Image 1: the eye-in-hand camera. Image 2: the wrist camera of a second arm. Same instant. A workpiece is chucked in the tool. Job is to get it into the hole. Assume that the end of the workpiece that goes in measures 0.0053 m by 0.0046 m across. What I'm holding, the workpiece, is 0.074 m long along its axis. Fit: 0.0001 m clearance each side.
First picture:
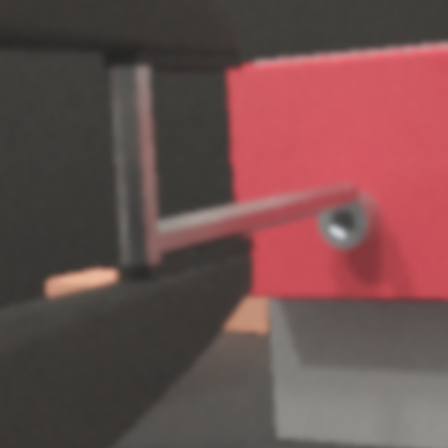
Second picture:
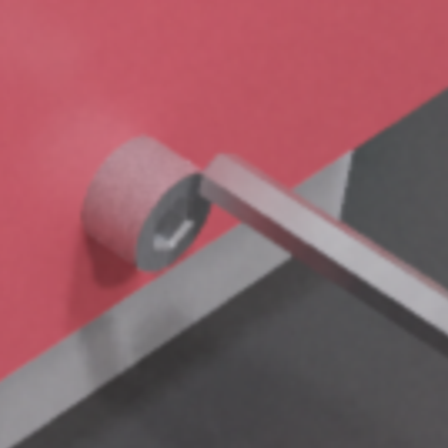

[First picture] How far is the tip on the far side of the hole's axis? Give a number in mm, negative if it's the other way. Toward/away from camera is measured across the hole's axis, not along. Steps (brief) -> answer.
The first picture: tip at (350, 193), hole at (342, 221)
The second picture: tip at (214, 172), hole at (175, 223)
Let g be the gap along the axis, d the offset away from the first picture's camera, and s the offset downward in the first picture
s ≈ -5.1 mm
In the first picture it looks -3.2 mm out along the axis: 0.44 g + 0.9 d + 0.02 s = -3.2
In the second picture it looks 0.3 mm out along the axis: 0.89 g - 0.23 d + 0.4 s = 0.3
Solving: g = 1.5 mm, d = -4.2 mm
So: -4.2
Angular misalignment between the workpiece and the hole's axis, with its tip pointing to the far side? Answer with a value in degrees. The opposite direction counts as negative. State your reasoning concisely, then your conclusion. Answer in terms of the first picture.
If it were straight, the workpiece would be seen about 25° from end-on
It's seen about 25° from end-on
Its tail end leans 25 - 25 = 0°
So: 0
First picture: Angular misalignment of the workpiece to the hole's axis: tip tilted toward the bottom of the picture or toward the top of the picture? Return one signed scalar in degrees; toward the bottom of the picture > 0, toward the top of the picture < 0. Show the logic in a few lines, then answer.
Tip at (350, 193)
50 mm back along its center line: (220, 224)
If it were straight, that would be at (220, 224)
The difference has a component of 0.0 px toward the bottom of the picture
At about 6.26 px/mm, that's 0.0 / 6.26 = 0.0 mm
Its tail end leans asin(0.0 / 50) = 0° that way
So: 0
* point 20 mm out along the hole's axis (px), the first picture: (297, 234)
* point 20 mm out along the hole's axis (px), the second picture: (333, 329)
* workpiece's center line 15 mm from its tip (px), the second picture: (334, 250)
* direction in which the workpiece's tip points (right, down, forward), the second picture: [-0.67, -0.51, 0.54]
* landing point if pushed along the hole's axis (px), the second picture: (202, 164)
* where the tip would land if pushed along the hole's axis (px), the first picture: (353, 192)
